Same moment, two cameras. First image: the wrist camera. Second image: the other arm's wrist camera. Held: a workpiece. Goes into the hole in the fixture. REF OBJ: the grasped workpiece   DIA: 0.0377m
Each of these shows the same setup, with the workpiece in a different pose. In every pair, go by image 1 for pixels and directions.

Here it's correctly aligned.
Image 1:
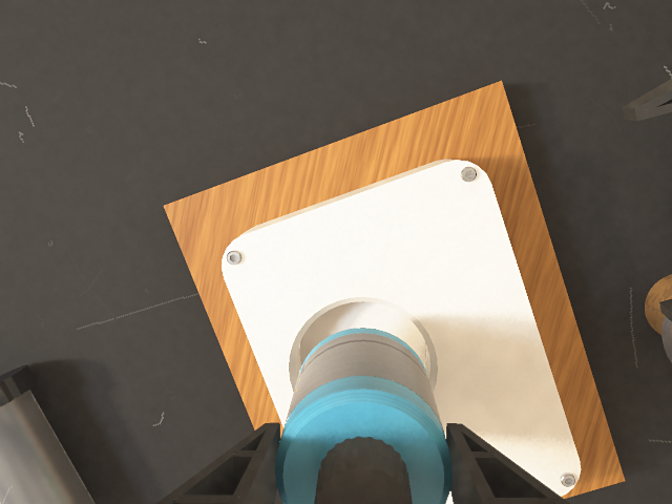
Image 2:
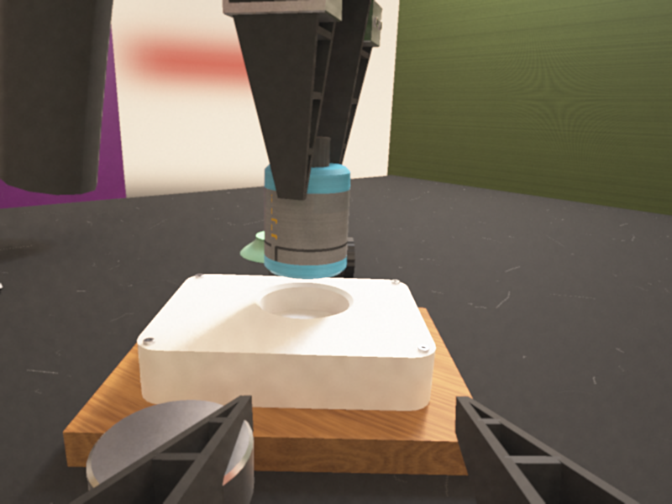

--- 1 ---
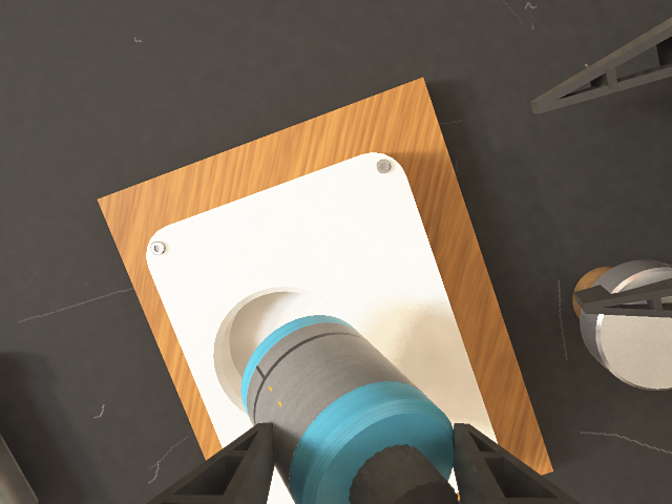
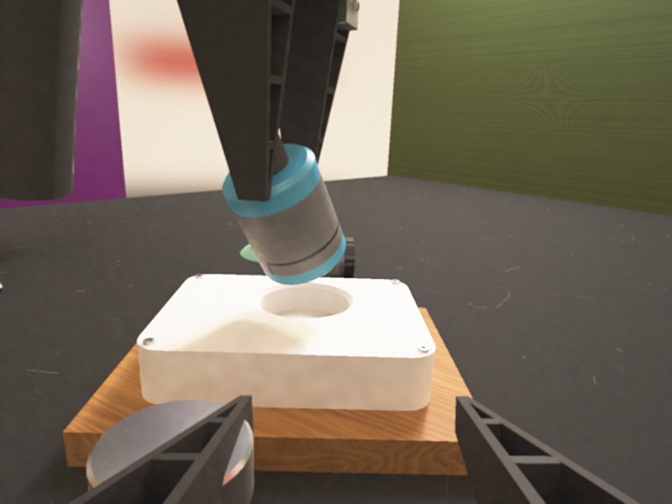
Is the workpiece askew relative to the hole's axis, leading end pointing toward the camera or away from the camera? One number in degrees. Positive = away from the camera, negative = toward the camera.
-2.0

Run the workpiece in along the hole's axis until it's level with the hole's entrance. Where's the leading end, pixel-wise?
(311, 348)

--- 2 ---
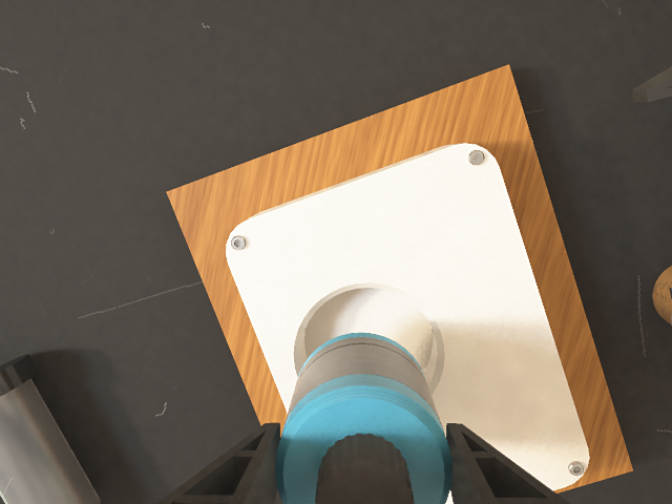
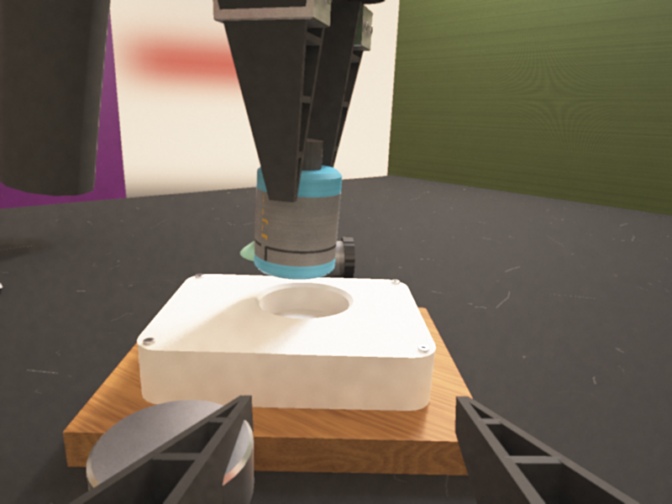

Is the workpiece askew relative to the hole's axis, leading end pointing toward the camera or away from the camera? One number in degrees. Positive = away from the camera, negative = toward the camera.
+2.7

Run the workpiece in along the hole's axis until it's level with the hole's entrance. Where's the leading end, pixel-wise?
(361, 376)

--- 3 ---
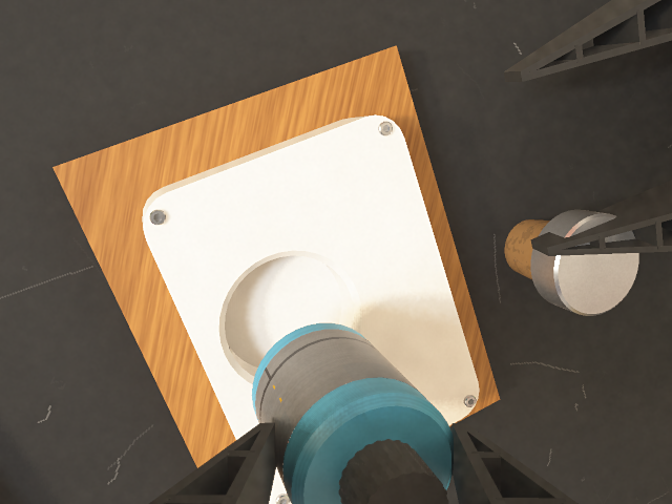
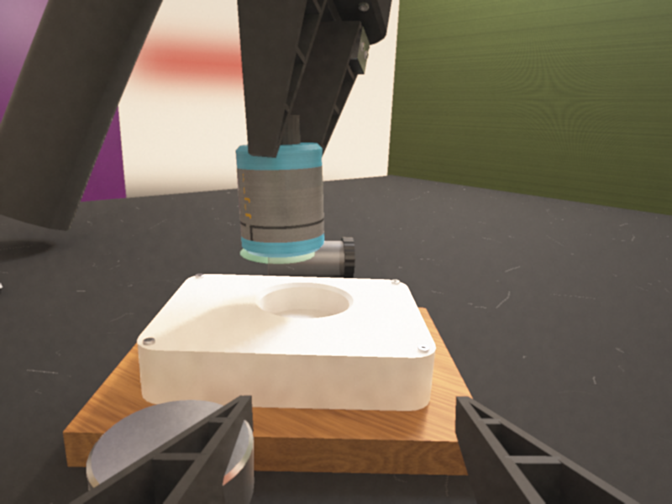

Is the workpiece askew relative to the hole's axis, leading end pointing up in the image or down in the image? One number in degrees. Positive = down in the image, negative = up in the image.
-3.3

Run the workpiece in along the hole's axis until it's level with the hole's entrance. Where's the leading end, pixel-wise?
(295, 355)

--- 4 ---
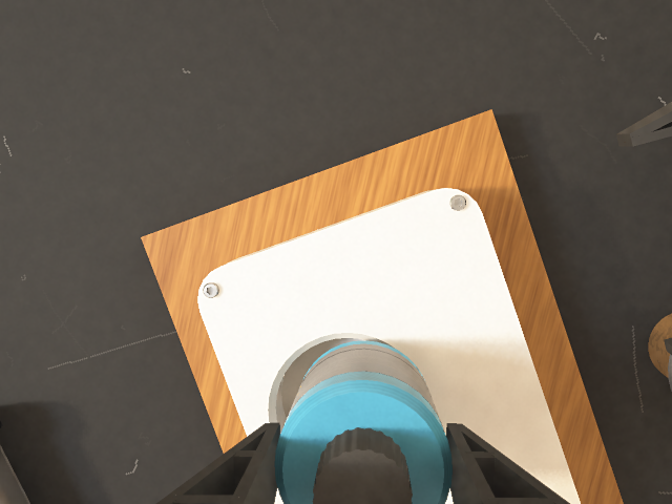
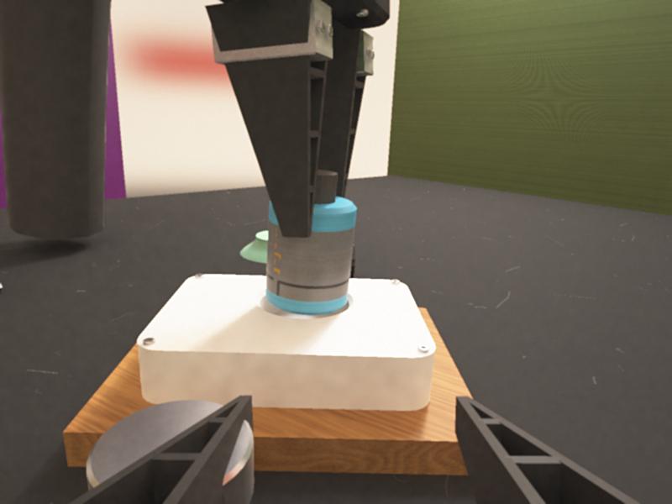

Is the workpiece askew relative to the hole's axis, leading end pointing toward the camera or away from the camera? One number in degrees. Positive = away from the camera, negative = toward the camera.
+2.6

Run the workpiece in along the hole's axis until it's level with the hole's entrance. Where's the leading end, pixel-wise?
(363, 402)

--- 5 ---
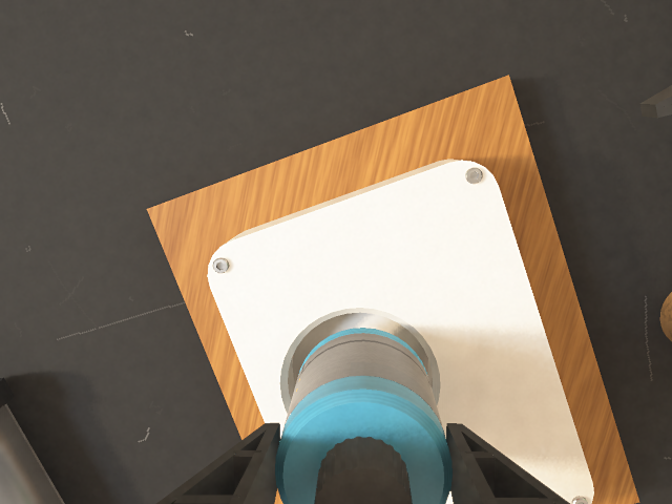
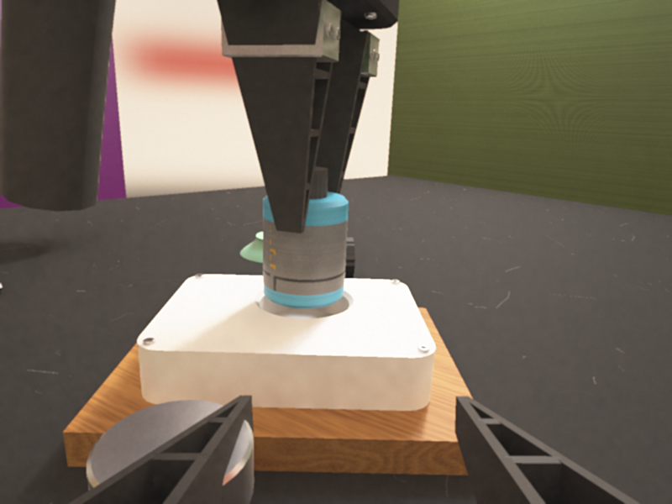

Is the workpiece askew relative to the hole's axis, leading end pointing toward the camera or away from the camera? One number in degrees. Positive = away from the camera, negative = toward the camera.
0.0

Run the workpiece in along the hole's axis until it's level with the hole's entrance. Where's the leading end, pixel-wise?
(362, 385)
